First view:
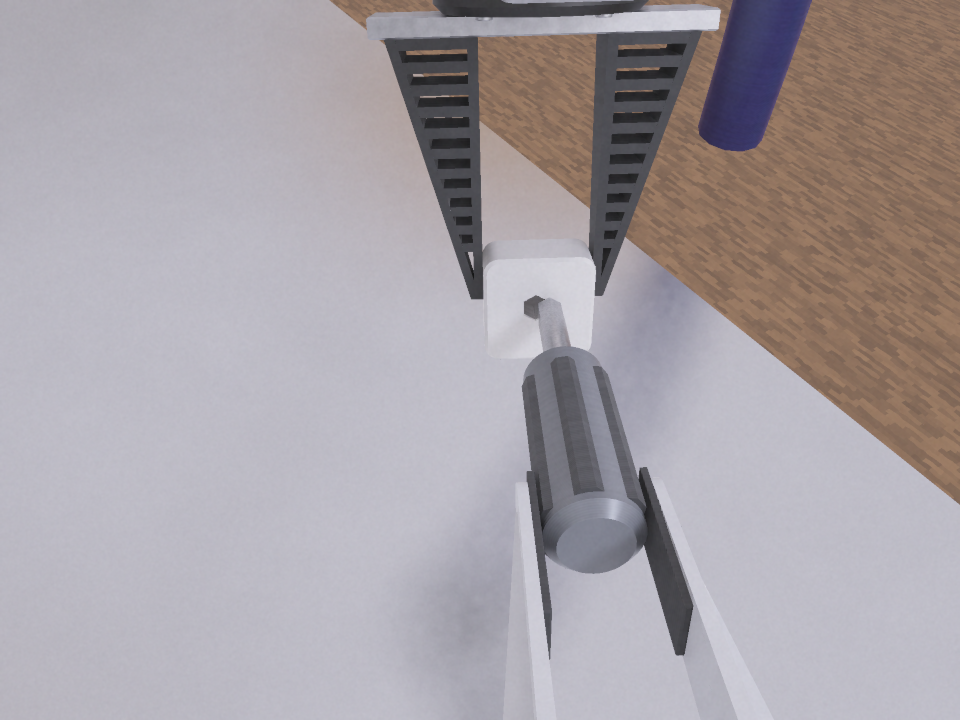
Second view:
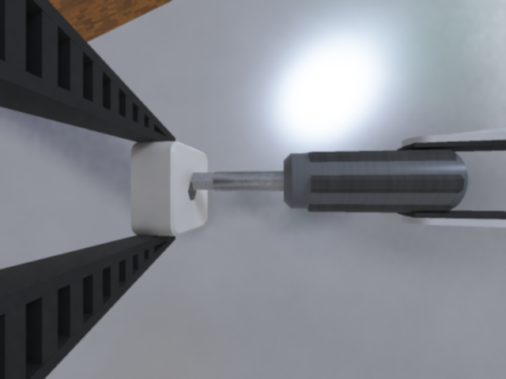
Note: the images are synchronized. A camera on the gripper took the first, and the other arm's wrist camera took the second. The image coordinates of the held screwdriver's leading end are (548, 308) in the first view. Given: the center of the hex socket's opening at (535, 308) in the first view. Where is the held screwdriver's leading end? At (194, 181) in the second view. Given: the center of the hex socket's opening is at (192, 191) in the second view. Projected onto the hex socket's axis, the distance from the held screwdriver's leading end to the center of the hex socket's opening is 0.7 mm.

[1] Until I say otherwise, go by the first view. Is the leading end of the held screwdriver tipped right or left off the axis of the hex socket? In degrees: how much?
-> 0.5 deg right
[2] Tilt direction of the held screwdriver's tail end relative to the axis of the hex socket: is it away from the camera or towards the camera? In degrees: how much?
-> 2.4 deg away
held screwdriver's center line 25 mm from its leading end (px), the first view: (556, 347)
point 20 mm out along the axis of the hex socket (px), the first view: (541, 336)
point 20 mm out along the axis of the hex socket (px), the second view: (235, 191)
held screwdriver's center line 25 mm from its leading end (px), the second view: (249, 181)
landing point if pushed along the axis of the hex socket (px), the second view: (192, 181)
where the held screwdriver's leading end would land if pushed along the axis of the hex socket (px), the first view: (548, 307)
